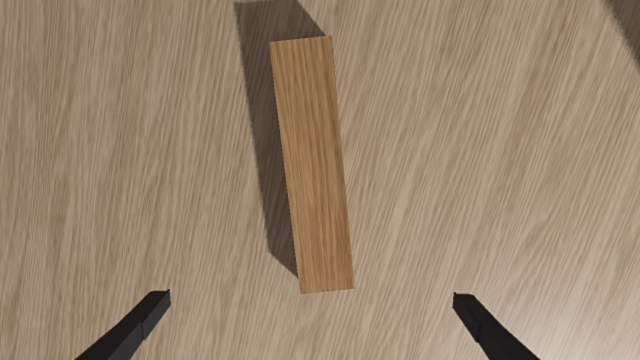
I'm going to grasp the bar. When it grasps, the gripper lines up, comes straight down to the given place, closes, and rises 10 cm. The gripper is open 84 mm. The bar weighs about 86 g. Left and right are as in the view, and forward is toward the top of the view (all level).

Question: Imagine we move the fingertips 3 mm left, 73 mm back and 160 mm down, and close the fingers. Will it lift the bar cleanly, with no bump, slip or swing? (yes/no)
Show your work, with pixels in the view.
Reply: Open fingertips: (255, 277) and (364, 278)
Their height above the table: 9 mm
Way in: clear.
The fingers overlap it by 11 mm from their tips.
Width at the pads: 40 mm
Once gripped, the pads press on it head-on.
Weight: about 86 g
Center of mass: (314, 171), 84 mm horizontally from the middle of where it's gripped
The pads can hold that.
Answer: yes

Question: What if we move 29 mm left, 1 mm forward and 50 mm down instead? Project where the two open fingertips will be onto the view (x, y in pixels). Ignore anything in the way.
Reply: (149, 234) and (344, 237)

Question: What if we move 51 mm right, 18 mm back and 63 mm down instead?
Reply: (333, 264) and (507, 266)
